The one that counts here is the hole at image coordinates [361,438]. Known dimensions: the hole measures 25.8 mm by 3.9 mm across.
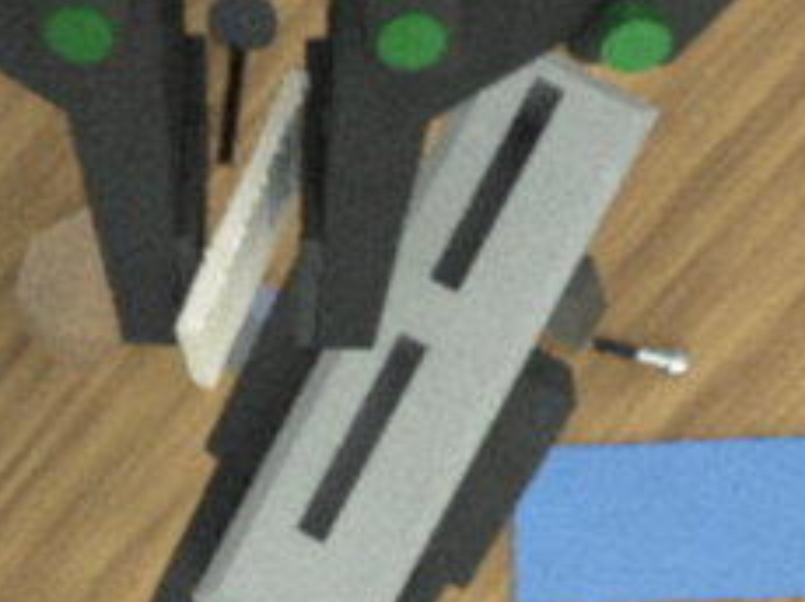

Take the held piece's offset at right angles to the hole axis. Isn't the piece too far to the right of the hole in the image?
No

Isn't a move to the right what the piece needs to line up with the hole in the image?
Yes

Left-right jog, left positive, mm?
-13 mm

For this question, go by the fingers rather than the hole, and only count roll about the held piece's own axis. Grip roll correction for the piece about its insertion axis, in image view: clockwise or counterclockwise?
counterclockwise

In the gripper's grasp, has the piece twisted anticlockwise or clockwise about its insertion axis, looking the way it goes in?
Clockwise

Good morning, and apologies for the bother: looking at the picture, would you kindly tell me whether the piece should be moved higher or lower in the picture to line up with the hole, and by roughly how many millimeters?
Lower, by 15 mm

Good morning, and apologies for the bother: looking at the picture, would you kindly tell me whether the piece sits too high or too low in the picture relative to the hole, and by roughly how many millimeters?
Too high, by 15 mm

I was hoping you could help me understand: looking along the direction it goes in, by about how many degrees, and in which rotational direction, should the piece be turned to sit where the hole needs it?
4° clockwise
